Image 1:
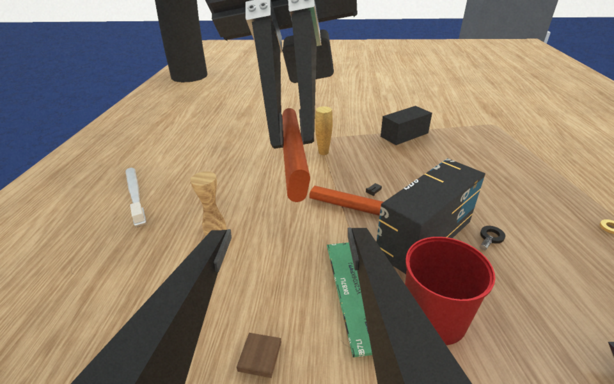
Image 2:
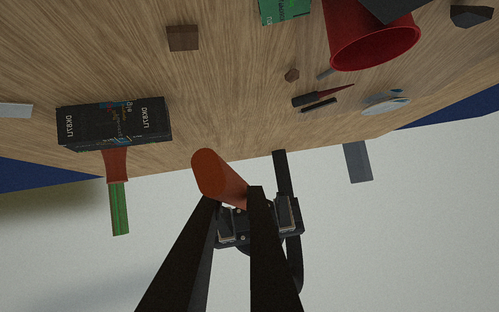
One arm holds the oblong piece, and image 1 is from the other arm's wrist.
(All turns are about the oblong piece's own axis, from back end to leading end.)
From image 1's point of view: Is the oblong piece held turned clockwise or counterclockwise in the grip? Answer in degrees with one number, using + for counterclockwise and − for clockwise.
-21
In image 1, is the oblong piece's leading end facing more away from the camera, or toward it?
toward
